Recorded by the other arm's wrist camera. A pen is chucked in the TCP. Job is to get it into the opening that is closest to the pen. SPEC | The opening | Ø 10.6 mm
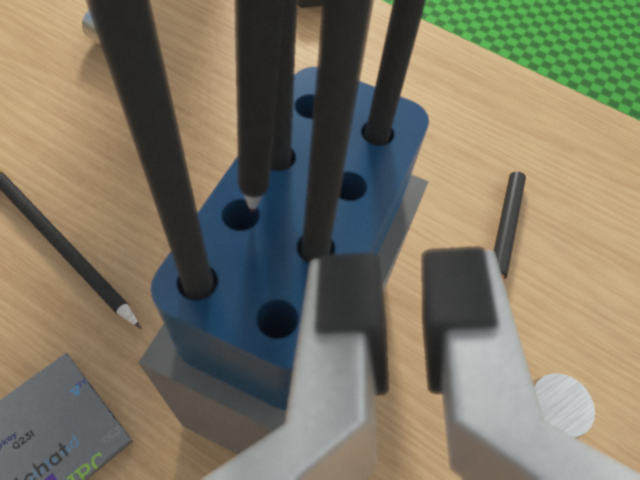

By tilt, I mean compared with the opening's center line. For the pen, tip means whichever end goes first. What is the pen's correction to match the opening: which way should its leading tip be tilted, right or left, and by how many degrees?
Right, 2 degrees
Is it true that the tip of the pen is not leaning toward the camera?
Yes
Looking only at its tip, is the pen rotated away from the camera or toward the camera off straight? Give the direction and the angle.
Away from the camera, 6°
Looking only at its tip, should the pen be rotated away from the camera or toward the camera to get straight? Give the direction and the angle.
Toward the camera, 6°
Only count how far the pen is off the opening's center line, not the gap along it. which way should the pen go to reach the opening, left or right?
left
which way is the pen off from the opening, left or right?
right
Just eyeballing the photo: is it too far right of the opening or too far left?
It's too far right.
